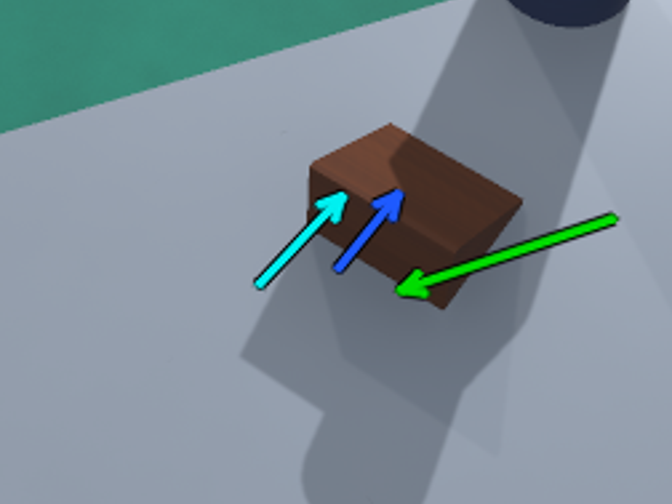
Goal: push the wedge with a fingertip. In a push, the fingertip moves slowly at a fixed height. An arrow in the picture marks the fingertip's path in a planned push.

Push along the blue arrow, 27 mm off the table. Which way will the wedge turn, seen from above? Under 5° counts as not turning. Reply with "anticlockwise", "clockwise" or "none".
none
